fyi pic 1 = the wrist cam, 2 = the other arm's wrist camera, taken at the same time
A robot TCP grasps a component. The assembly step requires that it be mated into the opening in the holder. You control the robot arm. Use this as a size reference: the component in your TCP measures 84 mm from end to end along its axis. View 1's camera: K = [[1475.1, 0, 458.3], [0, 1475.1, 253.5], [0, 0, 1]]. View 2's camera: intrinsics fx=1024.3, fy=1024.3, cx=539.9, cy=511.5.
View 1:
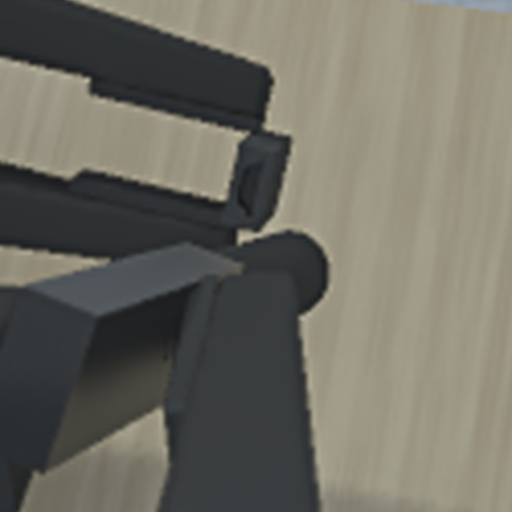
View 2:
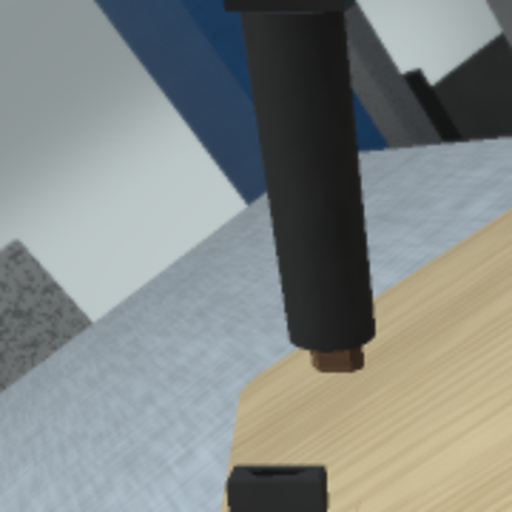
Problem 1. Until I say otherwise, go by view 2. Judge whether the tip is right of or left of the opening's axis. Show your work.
Tip at (337, 370), opening at (276, 471)
Gap along the axis ≈ 10.7 mm
Pushed straight in, it lands at (341, 443)
Its miss has a component of 67.1 px right
Scale that way ≈ 7.58 px/mm
Offset = 67.1 / 7.58 = 8.9 mm
So: right
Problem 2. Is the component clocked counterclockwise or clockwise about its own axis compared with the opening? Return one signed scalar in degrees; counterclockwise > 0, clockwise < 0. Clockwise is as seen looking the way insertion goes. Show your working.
Across its tip, its midline runs from (311, 369) to (362, 370)
Matched to the opening, that would run from (311, 371) to (362, 369)
So it's rolled about 6° clockwise
So: -6
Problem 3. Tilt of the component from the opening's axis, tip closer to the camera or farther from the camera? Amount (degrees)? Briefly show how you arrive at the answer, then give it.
If it were straight, the component would be seen about 73° from end-on
It's seen about 64° from end-on
Its back end leans 73 - 64 = 9° closer to the camera, so its tip points farther from the camera
So: 9° farther
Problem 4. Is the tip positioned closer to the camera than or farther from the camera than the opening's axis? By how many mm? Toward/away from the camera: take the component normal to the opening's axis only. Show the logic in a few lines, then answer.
Tip at (337, 370), opening at (276, 471)
Gap along the axis ≈ 10.7 mm
Pushed straight in, it lands at (341, 443)
Its miss has a component of 23.4 px farther from the camera
Scale that way ≈ 2.73 px/mm
Offset = 23.4 / 2.73 = 8.6 mm
So: 8.6 mm farther
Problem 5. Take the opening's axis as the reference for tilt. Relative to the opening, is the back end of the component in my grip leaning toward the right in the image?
No
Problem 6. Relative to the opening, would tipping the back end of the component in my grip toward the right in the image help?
Yes
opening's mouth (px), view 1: (248, 188)
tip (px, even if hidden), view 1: (298, 269)
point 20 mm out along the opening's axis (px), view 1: (227, 207)
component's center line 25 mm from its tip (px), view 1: (246, 291)
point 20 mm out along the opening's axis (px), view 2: (262, 320)
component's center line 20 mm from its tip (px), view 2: (319, 224)
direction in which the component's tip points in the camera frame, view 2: [0.00, 0.83, 0.56]
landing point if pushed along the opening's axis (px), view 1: (305, 256)
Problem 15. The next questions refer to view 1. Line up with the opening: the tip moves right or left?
left
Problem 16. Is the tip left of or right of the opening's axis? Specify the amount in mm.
7.7 mm right
